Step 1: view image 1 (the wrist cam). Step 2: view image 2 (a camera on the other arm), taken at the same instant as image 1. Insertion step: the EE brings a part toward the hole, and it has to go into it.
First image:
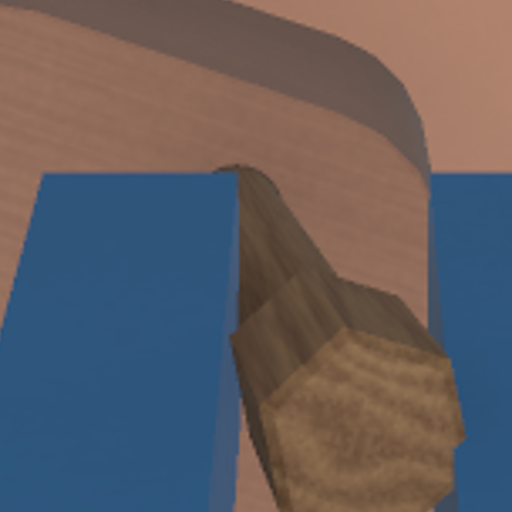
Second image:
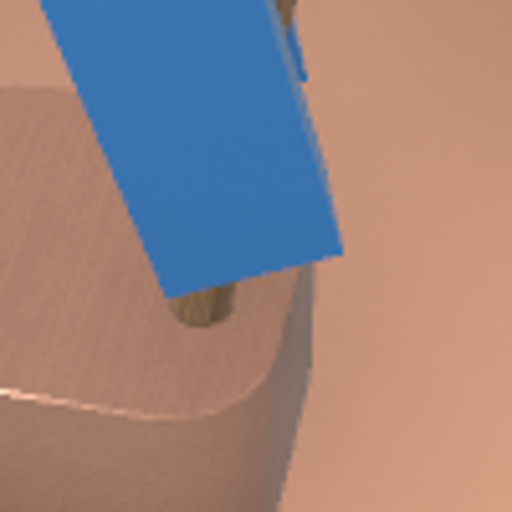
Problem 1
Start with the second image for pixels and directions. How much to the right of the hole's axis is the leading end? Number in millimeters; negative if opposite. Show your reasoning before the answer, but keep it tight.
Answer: Leading end at x=202, y=298, hole at x=202, y=303
Gap along the axis ≈ 0.6 mm
Pushed straight in, it lands at x=202, y=303
Its miss has a component of 0.0 px left
Scale that way ≈ 10.23 px/mm
Offset = 0.0 / 10.23 = 0.0 mm
Answer: 0.0
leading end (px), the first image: x=236, y=213
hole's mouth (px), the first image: x=236, y=210
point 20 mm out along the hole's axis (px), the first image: x=221, y=296
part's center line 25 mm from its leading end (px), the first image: x=281, y=292
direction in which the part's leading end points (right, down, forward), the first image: [-0.14, 0.04, 0.99]
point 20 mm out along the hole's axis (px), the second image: x=198, y=158
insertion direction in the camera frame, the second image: [0.00, 0.65, 0.76]
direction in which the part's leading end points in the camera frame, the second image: [-0.09, 0.54, 0.84]
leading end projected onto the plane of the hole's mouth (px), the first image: x=236, y=210
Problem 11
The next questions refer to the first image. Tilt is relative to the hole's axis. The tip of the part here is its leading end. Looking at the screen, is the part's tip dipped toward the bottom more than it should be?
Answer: Yes
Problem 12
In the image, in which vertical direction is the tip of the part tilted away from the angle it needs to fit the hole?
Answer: Down
